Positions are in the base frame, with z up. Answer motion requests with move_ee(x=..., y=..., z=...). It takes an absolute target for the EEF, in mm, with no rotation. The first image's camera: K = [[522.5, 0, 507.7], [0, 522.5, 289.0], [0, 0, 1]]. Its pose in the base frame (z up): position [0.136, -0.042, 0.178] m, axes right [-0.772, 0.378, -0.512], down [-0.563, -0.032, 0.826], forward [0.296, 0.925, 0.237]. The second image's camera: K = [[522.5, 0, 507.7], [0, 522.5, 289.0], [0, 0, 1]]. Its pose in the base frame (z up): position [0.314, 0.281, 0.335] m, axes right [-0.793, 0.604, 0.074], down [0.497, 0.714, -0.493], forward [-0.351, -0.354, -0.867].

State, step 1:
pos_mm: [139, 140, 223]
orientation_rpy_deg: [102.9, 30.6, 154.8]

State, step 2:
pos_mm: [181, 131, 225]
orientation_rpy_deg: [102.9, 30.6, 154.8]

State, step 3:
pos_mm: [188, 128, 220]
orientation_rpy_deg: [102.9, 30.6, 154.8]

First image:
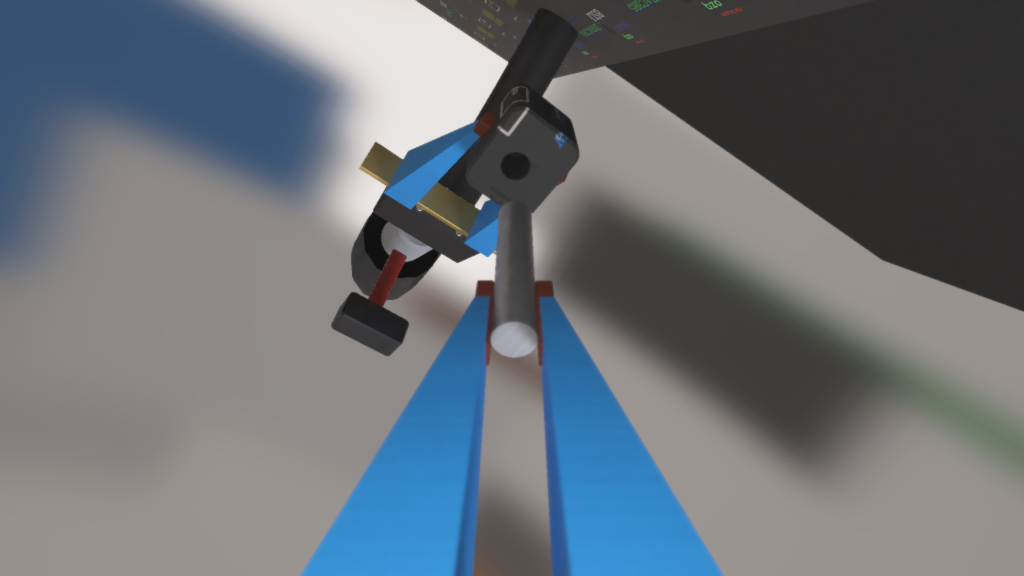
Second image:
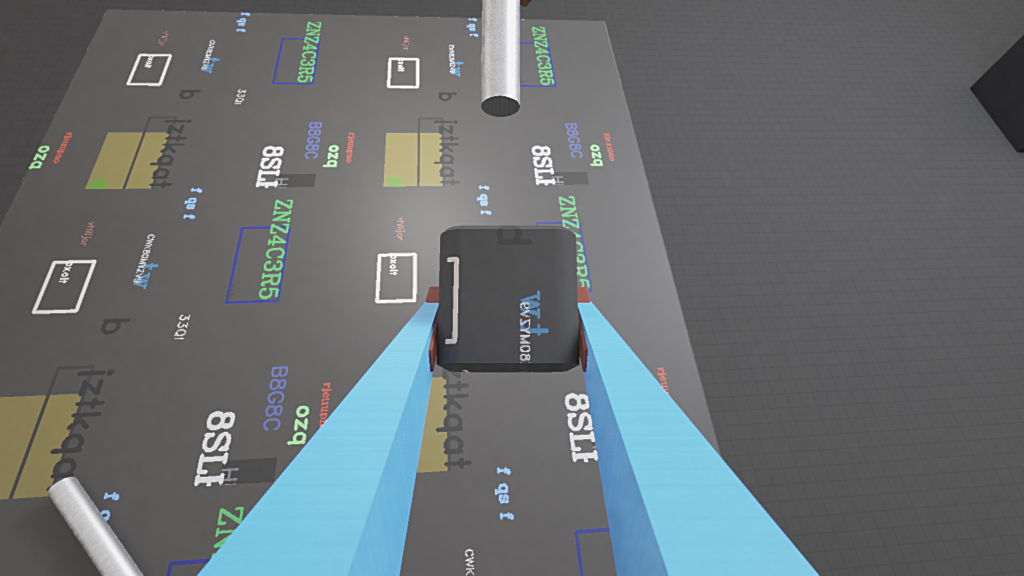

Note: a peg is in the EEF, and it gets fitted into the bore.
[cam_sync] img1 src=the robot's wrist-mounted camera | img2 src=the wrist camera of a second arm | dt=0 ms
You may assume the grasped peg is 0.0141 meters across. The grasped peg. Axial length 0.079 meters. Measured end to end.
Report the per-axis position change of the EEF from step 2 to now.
[7, -3, -5]
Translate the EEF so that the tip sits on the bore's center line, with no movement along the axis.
move_ee(x=188, y=128, z=220)
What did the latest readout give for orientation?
[102.9, 30.6, 154.8]
